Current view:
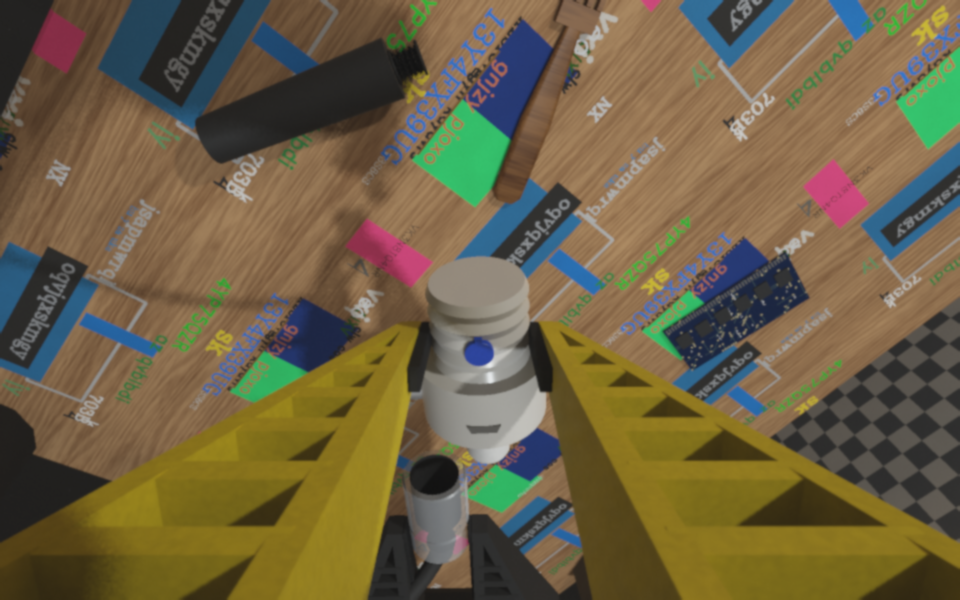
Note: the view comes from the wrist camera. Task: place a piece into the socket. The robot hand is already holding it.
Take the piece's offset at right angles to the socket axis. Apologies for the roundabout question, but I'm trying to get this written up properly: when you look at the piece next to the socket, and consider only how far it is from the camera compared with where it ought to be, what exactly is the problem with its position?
It's too far from the camera
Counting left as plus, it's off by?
-13.3 mm
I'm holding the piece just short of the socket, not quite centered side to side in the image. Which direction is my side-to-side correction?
Leftward.
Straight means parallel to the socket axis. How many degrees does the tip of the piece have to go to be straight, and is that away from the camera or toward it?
2°, away from the camera
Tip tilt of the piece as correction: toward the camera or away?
As correction, the tip should be tilted 2° away from the camera.
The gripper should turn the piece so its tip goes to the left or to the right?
So the tip goes to the left.
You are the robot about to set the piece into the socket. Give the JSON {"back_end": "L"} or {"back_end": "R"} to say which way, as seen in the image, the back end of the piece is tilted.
{"back_end": "L"}
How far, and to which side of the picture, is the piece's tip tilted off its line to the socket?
2° to the right
